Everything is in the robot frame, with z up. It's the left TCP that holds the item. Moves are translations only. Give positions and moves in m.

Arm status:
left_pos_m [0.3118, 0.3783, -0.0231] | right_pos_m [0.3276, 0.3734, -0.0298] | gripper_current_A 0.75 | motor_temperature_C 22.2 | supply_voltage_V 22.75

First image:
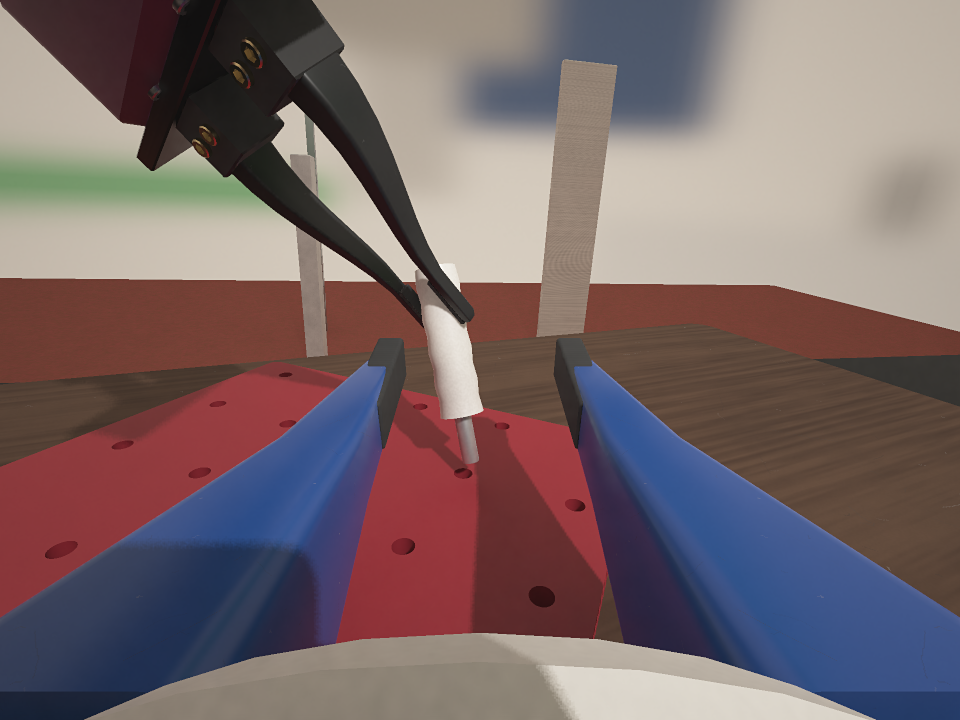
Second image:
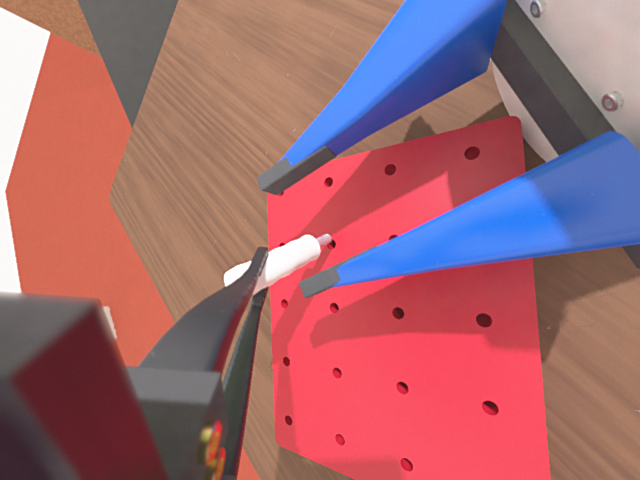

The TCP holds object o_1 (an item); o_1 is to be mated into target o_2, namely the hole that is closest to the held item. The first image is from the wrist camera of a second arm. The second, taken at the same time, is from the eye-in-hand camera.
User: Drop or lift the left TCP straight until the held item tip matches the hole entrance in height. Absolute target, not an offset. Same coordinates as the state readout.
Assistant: [0.3118, 0.3783, -0.0295]
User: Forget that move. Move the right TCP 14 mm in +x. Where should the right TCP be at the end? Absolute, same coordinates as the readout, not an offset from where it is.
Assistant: [0.3416, 0.3734, -0.0298]
